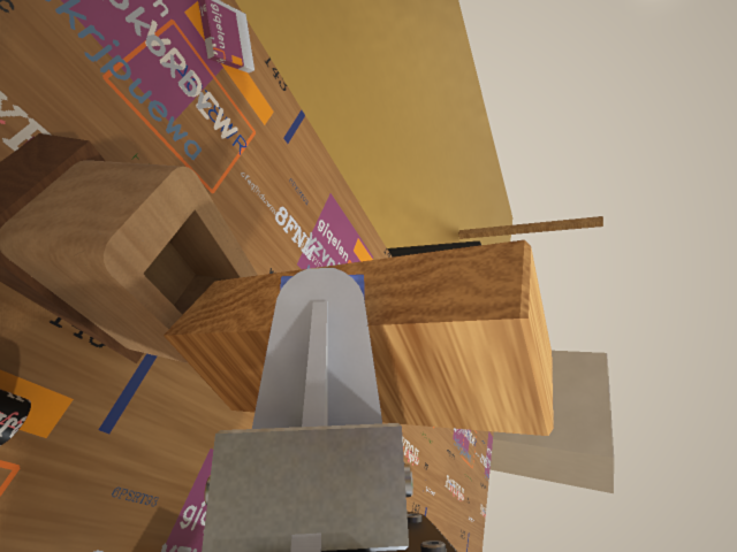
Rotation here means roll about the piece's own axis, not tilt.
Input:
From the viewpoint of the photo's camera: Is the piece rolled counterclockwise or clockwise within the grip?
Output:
Clockwise

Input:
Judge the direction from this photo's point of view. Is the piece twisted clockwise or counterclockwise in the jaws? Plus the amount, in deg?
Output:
Clockwise, 28 degrees

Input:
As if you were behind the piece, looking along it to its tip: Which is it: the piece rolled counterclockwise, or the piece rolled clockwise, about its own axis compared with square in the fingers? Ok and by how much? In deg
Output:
Clockwise, 28 degrees

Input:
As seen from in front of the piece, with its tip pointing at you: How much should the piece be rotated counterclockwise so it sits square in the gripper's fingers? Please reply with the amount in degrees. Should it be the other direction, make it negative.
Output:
-28
